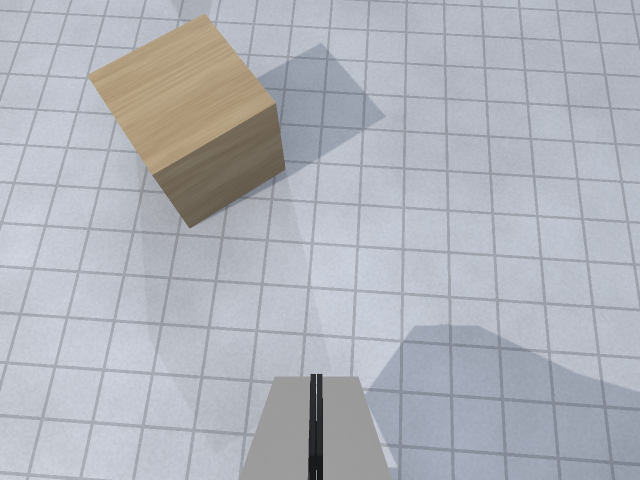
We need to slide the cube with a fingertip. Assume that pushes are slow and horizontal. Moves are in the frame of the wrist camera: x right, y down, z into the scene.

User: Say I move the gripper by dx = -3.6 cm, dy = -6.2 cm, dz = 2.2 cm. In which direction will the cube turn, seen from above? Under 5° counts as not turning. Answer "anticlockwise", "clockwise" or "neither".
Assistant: clockwise

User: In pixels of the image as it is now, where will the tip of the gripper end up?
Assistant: [171, 119]

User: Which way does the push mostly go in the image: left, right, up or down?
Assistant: up

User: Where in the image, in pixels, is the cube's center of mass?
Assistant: [196, 127]

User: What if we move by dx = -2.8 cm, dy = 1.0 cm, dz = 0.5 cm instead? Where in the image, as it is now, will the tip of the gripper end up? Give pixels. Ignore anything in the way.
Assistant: [182, 445]

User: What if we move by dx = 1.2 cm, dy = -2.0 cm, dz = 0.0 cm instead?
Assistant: [379, 305]

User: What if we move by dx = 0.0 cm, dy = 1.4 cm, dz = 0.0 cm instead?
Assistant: [316, 476]
